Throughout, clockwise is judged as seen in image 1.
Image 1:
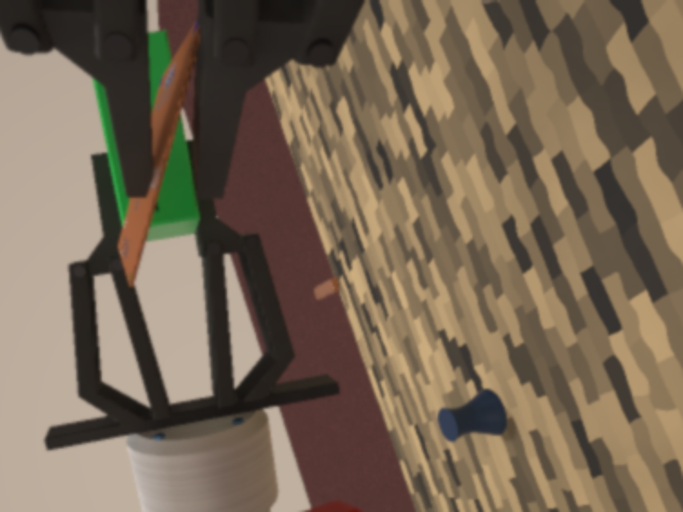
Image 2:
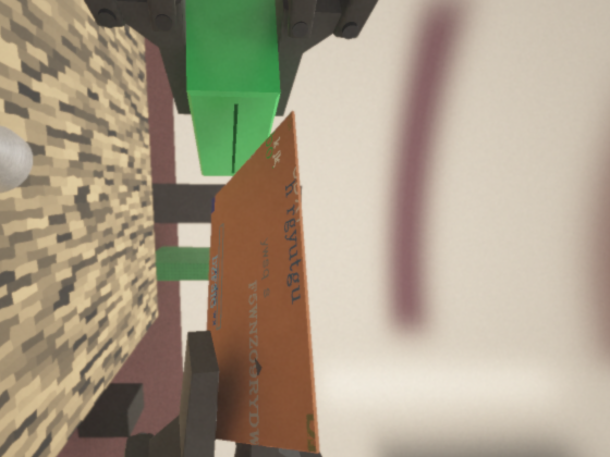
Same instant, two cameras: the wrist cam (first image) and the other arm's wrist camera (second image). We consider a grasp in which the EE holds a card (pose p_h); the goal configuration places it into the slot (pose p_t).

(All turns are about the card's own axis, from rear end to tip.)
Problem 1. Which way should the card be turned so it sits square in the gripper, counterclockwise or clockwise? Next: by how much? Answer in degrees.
18.1° counterclockwise
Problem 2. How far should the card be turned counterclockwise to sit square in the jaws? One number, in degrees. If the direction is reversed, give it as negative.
18.1
